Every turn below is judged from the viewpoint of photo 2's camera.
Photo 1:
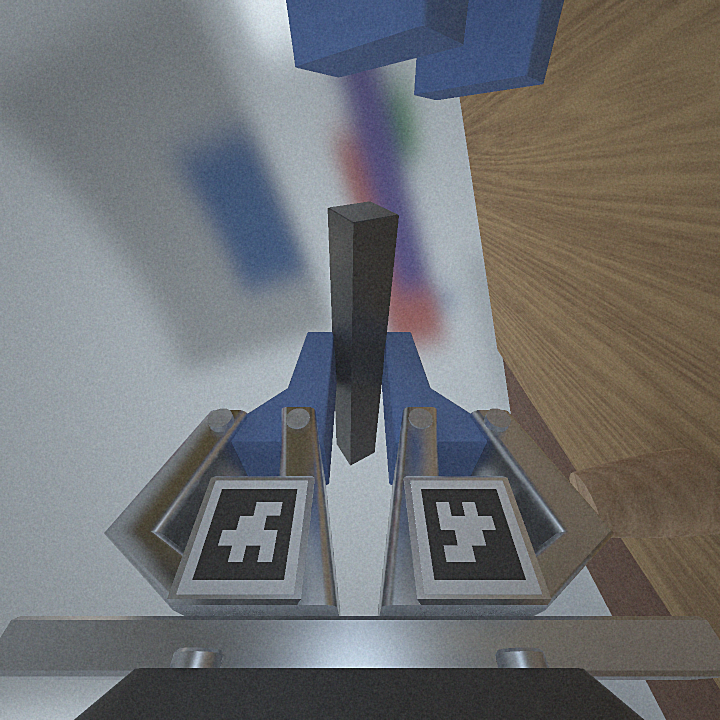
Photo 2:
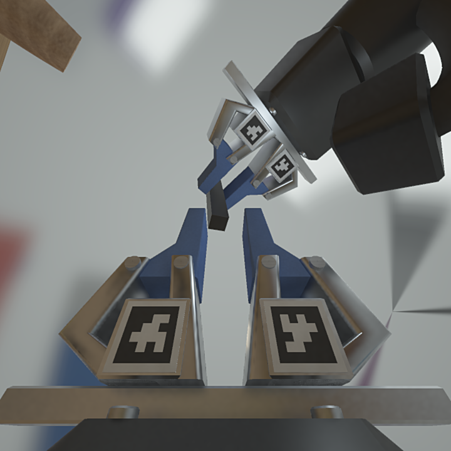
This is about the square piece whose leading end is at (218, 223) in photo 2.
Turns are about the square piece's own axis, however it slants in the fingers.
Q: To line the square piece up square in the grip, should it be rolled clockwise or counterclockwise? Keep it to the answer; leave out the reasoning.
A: clockwise
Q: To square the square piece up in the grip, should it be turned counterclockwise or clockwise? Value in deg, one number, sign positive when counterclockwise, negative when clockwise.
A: -31
